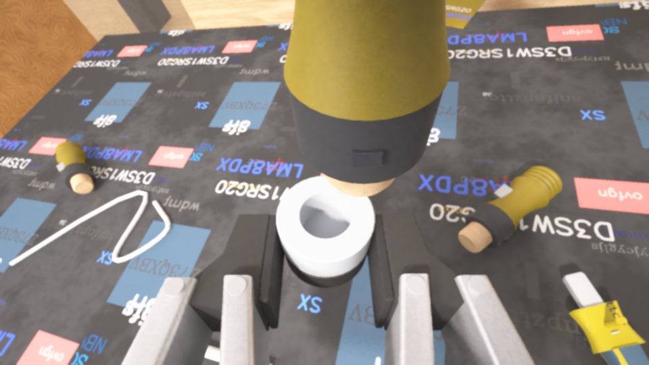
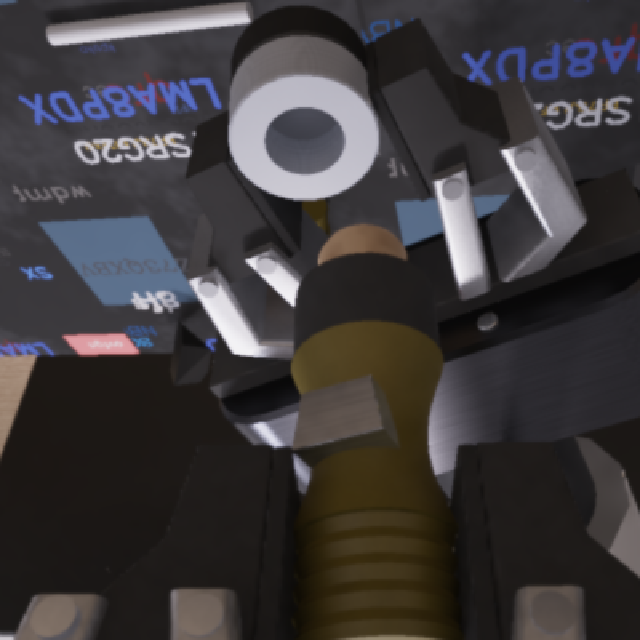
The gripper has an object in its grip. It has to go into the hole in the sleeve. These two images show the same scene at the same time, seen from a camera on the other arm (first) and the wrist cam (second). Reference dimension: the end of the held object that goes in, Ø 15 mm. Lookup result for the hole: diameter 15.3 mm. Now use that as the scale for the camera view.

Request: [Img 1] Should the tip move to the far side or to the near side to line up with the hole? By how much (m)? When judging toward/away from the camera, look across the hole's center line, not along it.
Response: 0.0049 m to the far side

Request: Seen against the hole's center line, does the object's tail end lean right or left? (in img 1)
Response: left
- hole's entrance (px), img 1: (325,214)
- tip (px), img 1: (359,170)
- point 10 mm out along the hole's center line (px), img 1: (325,195)
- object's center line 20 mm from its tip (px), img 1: (363,89)
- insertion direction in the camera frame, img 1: [0.01, 0.56, 0.83]
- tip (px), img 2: (362,252)
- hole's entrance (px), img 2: (305,142)
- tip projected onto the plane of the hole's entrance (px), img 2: (351,149)
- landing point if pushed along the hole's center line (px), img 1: (350,231)
